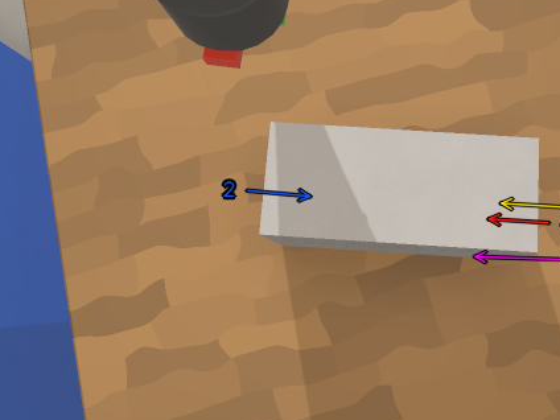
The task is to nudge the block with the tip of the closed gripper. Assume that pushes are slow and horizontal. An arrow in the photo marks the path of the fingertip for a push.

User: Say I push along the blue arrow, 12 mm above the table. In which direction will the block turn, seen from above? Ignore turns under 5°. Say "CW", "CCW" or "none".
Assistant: none
